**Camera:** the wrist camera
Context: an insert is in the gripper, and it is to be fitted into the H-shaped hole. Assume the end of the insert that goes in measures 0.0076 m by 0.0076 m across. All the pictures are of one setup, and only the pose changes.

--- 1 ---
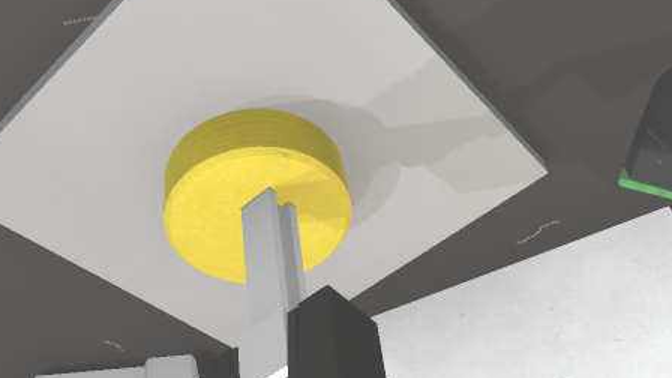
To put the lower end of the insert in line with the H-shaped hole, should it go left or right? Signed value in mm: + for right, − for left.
0.0
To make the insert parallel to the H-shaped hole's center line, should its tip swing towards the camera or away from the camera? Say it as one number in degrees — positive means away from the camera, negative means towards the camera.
0
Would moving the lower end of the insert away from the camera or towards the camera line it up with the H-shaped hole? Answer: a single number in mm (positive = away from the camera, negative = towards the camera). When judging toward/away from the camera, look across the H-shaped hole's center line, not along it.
0.0
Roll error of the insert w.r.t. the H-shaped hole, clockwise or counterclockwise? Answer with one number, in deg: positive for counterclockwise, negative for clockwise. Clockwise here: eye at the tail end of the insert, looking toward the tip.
0

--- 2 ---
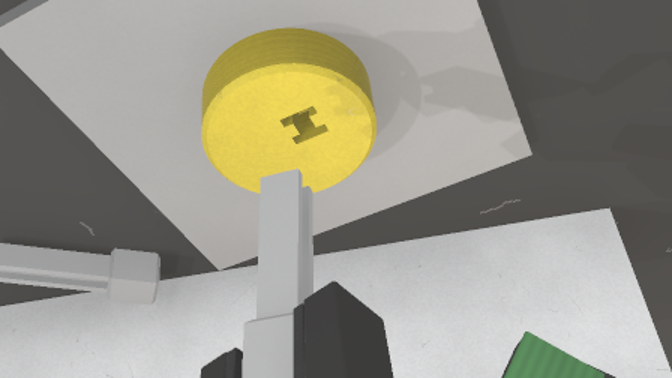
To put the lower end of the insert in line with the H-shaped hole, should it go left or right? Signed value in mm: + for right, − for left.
4.4
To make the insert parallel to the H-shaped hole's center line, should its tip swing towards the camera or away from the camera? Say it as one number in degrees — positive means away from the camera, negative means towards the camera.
7
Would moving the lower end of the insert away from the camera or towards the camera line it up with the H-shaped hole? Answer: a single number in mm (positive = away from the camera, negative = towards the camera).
6.1
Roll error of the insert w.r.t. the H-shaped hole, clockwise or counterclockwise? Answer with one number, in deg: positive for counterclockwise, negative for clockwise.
-5

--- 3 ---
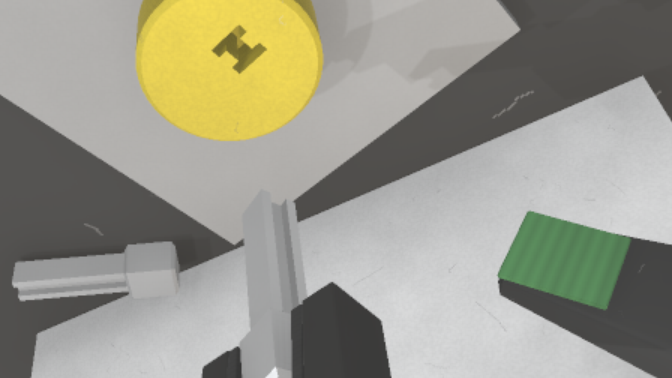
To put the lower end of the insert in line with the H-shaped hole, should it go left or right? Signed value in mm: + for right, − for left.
-2.8
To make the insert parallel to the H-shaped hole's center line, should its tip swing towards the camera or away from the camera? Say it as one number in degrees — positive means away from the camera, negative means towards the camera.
0
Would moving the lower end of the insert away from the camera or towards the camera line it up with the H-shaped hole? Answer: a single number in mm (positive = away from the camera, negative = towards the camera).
-19.2
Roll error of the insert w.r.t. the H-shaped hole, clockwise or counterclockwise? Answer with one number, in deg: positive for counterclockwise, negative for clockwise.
15

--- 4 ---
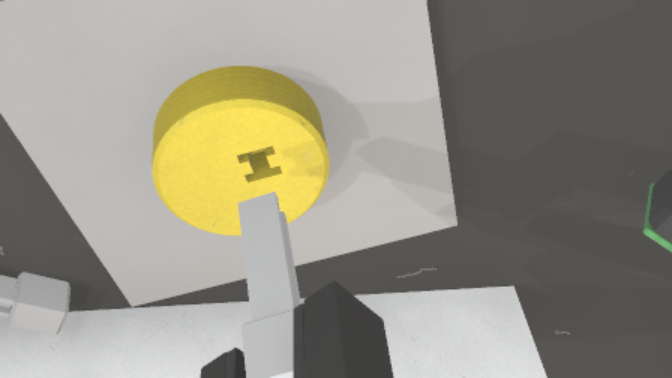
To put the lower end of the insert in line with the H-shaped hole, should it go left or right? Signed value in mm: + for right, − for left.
0.5
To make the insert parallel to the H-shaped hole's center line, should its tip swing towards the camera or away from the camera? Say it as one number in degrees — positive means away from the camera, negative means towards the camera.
0
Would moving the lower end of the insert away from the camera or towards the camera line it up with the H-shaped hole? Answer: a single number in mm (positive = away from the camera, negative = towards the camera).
1.8
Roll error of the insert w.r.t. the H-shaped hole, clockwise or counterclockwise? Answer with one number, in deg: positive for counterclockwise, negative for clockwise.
2
